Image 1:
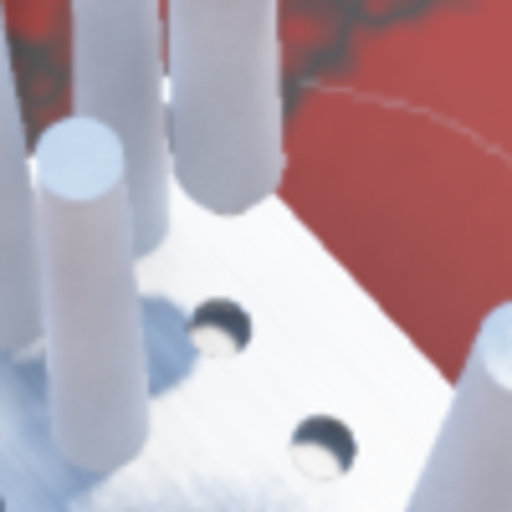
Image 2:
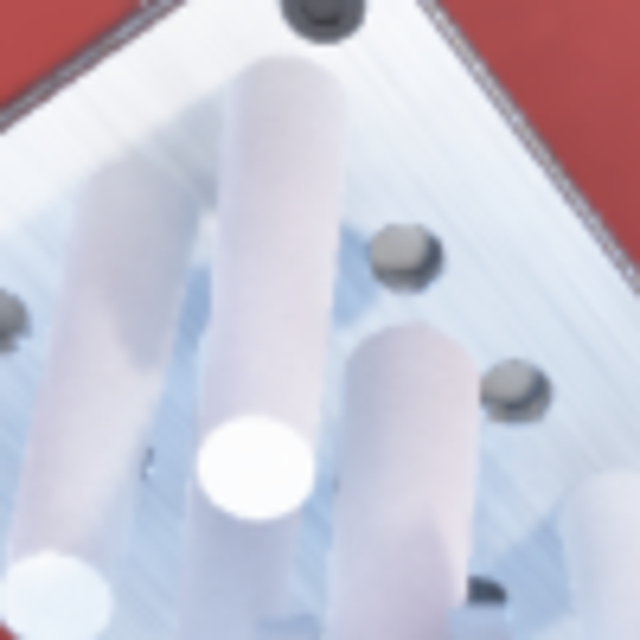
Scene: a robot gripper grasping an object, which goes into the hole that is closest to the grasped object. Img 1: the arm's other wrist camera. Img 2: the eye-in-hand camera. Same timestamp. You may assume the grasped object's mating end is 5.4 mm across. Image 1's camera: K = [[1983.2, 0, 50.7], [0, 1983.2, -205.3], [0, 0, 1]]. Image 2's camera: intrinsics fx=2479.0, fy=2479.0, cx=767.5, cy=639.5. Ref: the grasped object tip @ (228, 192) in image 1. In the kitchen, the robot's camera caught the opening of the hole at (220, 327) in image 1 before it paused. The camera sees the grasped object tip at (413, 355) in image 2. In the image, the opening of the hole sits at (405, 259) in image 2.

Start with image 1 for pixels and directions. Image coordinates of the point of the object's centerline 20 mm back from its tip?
(224, 84)
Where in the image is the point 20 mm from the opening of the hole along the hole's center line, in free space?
(225, 247)
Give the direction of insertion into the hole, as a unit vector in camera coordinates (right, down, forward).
[0.05, 0.59, 0.81]
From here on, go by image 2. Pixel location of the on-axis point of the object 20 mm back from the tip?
(405, 477)
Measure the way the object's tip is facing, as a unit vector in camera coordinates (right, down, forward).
[-0.10, -0.51, 0.86]
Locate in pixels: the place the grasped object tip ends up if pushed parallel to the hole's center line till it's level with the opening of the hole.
(410, 222)
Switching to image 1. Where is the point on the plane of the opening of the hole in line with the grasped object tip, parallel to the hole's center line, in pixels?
(222, 295)
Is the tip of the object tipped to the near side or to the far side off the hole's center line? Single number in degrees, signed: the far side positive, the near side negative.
-2
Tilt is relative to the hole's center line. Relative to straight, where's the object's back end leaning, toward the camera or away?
It's leaning away from the camera.
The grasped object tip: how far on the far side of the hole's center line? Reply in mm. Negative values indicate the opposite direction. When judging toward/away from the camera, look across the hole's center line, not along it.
+3
